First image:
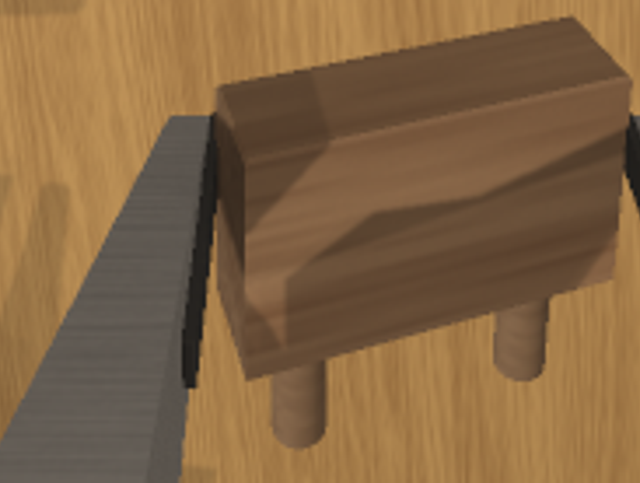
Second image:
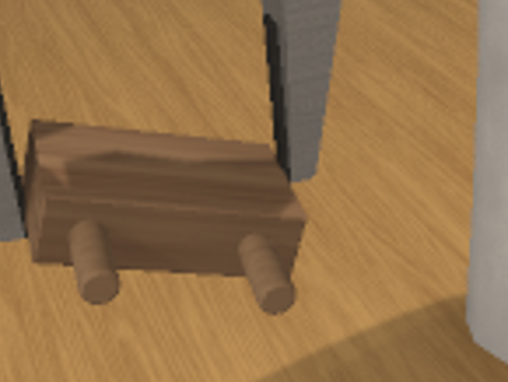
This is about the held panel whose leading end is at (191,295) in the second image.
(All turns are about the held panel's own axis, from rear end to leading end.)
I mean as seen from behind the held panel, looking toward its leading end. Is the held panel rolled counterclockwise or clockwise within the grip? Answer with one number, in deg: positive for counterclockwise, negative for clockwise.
18

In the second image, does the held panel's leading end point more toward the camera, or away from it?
Toward

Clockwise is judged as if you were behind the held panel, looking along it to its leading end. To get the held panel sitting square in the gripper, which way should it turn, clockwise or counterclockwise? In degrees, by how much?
18 degrees clockwise

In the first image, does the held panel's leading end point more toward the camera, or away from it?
Away

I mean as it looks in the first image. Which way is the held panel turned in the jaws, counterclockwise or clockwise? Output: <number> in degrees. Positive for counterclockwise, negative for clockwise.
18
